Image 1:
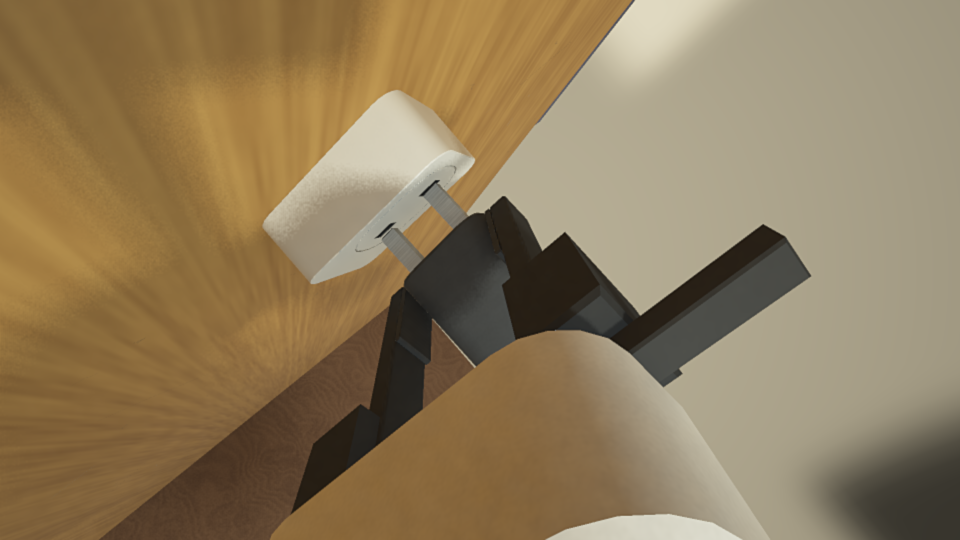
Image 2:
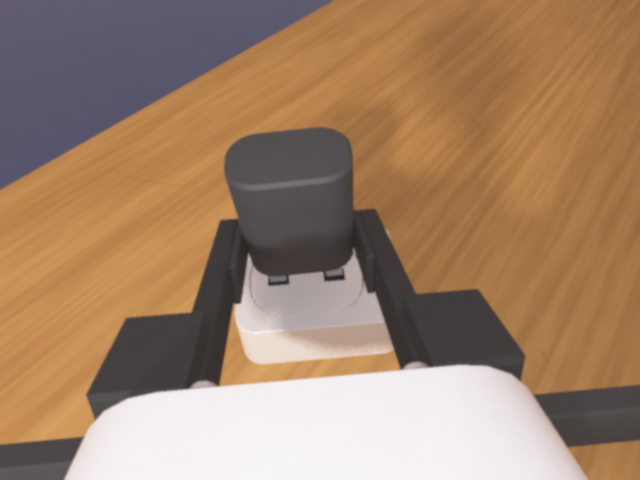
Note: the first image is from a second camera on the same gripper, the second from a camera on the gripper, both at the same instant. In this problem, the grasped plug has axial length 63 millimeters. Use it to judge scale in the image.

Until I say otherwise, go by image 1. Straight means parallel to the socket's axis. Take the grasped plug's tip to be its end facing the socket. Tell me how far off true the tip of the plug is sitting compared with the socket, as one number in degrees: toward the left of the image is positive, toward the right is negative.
2°
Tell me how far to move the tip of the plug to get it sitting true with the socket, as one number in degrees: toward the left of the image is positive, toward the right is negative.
-2°
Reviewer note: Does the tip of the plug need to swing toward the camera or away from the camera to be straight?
The tip needs to swing 4° toward the camera.
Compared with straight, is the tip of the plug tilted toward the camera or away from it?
The tip is tilted 4° away from the camera.
